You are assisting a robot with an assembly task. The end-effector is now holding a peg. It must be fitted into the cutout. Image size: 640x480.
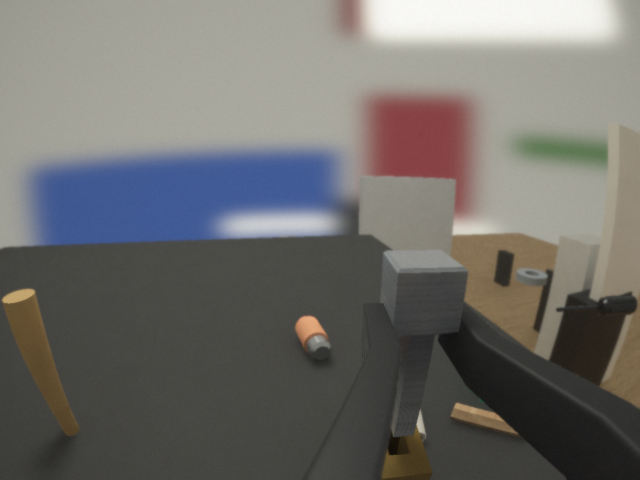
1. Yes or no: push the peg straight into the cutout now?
Yes. It's lined up and straight, so push it straight in.

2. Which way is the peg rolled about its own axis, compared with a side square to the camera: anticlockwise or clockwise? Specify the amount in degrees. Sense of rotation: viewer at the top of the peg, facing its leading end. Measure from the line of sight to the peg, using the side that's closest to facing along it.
19° anticlockwise
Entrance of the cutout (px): (396, 440)
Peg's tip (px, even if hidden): (399, 424)
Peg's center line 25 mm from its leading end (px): (408, 376)
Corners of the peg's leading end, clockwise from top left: (388, 413), (404, 412), (411, 435), (394, 436)
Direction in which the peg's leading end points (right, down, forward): [0.00, 0.98, 0.22]
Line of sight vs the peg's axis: 45°
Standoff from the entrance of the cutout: 10.4 mm
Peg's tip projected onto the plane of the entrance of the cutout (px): (396, 440)
